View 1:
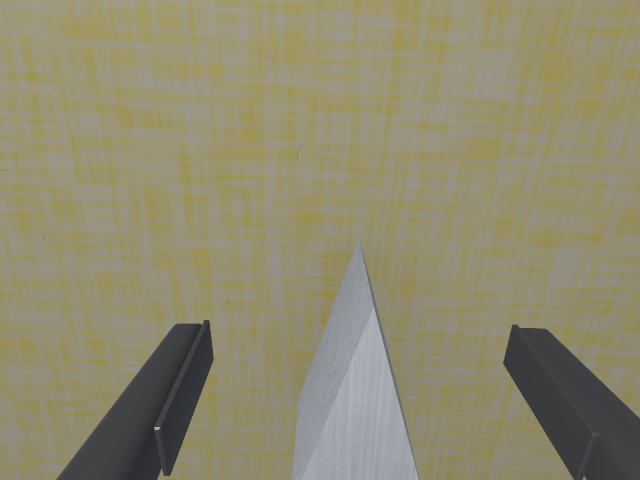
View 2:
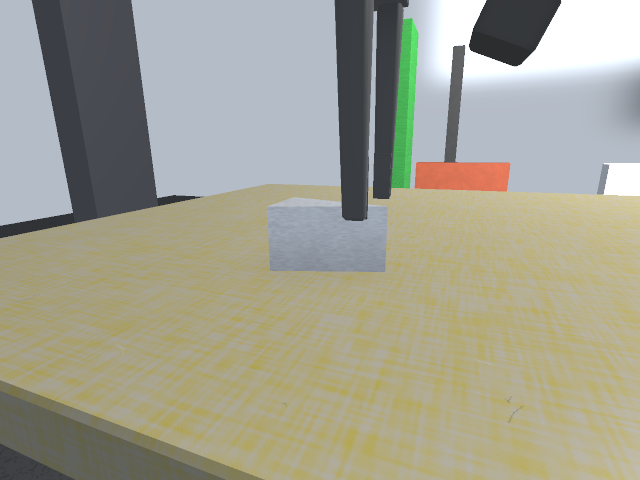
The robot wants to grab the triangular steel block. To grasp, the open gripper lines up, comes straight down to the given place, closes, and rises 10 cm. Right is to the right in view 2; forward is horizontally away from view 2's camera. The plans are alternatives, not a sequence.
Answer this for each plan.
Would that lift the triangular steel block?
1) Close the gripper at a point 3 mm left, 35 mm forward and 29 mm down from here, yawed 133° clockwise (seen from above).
No.
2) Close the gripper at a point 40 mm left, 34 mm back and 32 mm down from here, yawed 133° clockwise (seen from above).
No.
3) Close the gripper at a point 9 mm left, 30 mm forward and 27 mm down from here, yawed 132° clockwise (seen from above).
No.
